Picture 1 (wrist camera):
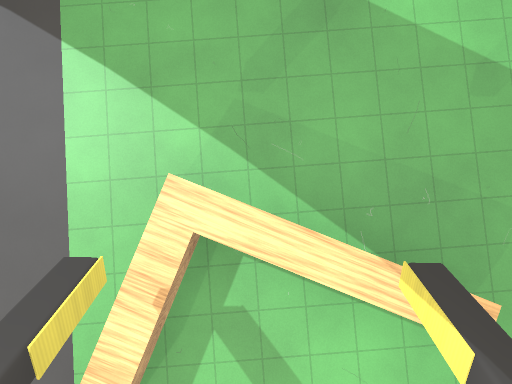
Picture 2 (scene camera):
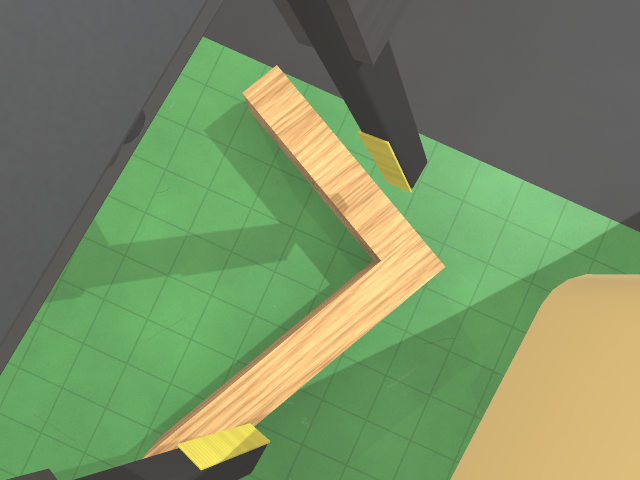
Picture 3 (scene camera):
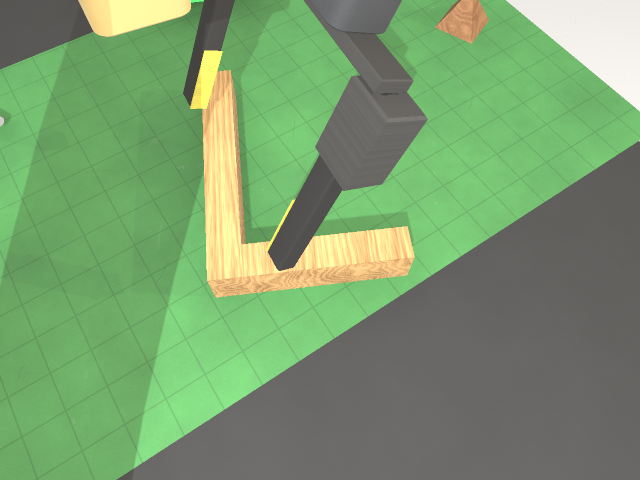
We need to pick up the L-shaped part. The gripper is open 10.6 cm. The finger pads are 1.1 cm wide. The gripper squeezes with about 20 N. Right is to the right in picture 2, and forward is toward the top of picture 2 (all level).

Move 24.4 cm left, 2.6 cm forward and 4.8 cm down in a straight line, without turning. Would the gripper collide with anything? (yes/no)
no
